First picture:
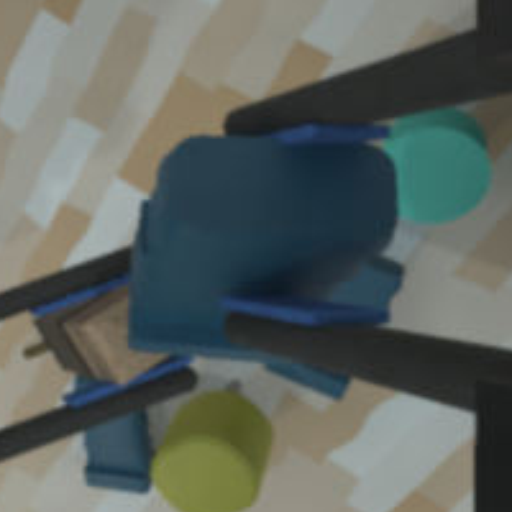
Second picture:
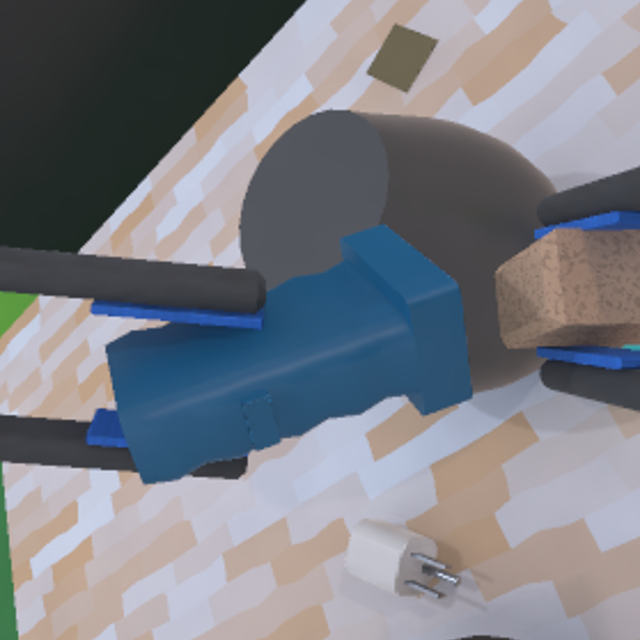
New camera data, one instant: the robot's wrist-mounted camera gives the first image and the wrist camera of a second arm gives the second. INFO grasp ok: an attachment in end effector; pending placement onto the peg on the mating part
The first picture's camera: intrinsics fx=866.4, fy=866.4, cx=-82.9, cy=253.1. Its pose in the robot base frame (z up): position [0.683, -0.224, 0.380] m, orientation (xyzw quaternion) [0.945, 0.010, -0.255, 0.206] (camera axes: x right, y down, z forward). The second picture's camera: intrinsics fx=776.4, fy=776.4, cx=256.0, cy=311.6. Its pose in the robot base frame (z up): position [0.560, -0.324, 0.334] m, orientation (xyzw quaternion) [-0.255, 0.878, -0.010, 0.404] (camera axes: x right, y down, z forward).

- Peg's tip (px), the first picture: (149, 326)
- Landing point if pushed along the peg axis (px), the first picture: (187, 301)
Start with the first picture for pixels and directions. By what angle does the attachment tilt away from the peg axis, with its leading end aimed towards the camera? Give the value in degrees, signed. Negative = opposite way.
-9
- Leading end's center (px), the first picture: (209, 300)
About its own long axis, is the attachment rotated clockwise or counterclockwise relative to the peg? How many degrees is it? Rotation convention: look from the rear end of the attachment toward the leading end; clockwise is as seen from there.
38° clockwise
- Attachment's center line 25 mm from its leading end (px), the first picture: (232, 263)
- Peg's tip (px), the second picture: (518, 293)
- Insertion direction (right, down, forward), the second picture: [1.00, -0.02, 0.08]
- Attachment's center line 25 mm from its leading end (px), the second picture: (305, 348)
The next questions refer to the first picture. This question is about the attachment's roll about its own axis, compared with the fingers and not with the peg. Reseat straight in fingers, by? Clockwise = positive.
-5°
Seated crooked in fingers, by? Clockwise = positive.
+5°
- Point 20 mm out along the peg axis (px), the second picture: (411, 294)
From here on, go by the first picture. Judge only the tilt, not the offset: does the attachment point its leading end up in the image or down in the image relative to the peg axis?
Down
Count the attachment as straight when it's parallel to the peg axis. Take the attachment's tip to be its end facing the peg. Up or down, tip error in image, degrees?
Down 15°
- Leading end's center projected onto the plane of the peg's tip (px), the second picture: (497, 305)
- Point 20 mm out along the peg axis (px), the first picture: (176, 327)
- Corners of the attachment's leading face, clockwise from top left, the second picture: (382, 220), (461, 283), (474, 402), (398, 324)
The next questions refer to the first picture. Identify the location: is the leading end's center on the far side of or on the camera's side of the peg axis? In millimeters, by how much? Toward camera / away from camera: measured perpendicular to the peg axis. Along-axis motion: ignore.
8.9 mm to the far side
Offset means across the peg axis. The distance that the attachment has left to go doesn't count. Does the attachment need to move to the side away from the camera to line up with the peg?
No
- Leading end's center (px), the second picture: (425, 306)
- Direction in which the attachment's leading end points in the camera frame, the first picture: [0.14, 0.33, 0.93]
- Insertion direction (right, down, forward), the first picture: [-0.01, 0.07, 1.00]
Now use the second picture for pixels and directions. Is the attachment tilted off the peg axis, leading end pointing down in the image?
No
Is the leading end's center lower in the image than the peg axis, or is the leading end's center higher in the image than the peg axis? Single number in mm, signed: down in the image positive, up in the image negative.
2.2
